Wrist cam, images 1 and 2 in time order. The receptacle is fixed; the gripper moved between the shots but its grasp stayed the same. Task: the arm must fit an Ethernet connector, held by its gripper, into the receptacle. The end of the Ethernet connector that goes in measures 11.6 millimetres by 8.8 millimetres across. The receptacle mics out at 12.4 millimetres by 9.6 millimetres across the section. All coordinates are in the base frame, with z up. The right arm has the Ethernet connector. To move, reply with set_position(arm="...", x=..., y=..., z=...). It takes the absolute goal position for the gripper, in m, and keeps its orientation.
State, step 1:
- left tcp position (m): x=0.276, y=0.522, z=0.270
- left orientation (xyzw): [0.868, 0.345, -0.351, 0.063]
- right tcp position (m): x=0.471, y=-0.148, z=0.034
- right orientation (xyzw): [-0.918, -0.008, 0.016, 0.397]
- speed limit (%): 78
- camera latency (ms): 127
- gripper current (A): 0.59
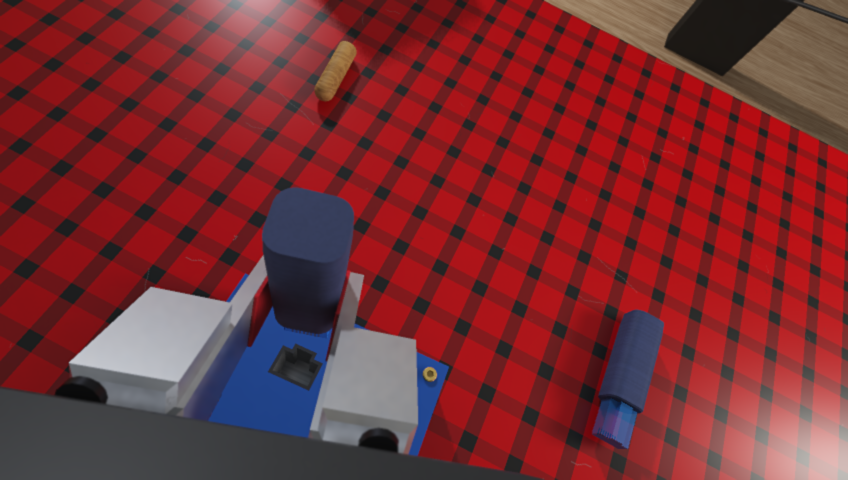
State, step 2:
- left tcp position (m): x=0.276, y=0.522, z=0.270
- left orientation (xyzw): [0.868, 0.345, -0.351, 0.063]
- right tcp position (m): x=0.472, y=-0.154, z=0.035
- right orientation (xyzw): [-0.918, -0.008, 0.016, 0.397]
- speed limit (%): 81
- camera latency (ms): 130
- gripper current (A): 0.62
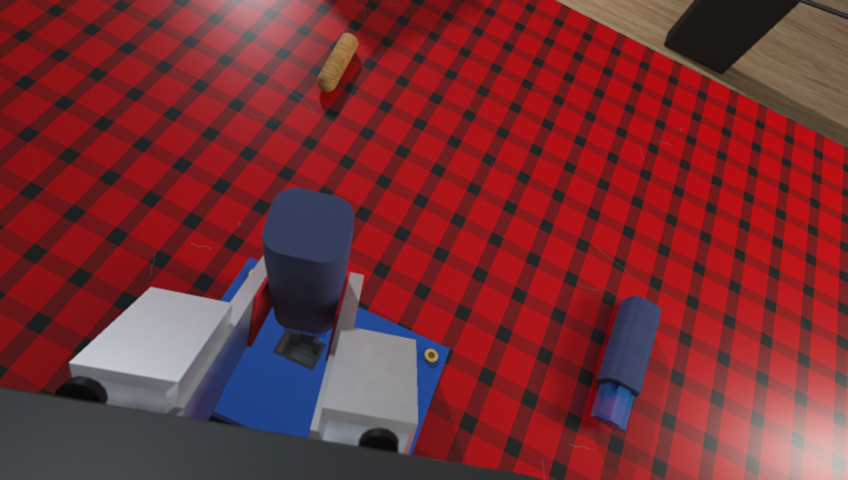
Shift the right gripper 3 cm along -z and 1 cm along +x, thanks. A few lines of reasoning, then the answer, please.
Now at x=0.472, y=-0.154, z=0.035
Move by x=0.010, y=0.000, z=-0.030
x: 0.472 + 0.010 = 0.482
y: -0.154 + 0.000 = -0.154
z: 0.035 - 0.030 = 0.005
Answer: set_position(arm="right", x=0.482, y=-0.154, z=0.005)
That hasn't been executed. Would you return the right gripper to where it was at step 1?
set_position(arm="right", x=0.471, y=-0.148, z=0.034)
